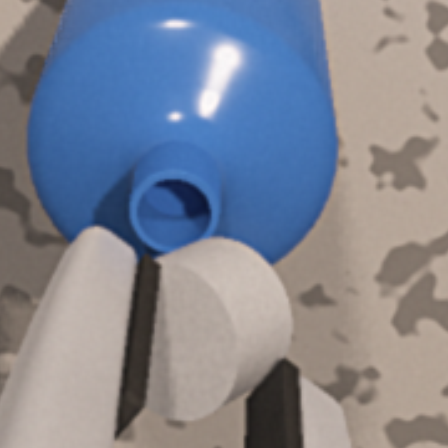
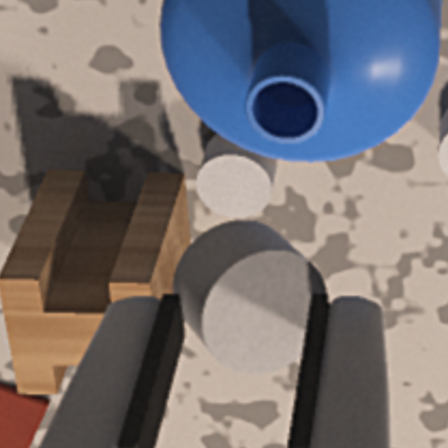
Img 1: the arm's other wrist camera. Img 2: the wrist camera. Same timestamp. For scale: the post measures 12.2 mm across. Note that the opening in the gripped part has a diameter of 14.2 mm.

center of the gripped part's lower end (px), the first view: [227, 312]
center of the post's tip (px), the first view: [174, 213]
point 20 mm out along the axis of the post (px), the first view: [166, 285]
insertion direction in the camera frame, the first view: [0.08, -0.24, 0.97]
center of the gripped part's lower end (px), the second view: [233, 278]
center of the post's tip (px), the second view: [285, 110]
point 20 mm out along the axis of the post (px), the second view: [268, 183]
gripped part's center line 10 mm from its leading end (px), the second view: [261, 307]
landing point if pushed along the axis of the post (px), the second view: [263, 151]
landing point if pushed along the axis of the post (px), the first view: [230, 191]
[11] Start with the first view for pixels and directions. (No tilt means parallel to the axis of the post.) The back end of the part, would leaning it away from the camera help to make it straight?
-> Yes
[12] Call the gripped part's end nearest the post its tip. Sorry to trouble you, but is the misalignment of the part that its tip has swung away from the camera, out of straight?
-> Yes
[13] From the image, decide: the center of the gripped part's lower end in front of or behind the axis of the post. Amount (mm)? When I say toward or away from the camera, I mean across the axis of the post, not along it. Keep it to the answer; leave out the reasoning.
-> 3.8 mm in front
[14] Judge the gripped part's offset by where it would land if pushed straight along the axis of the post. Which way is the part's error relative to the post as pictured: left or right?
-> Right
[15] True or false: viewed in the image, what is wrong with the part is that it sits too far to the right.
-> True
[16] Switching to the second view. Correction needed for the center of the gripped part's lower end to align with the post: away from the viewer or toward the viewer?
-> toward
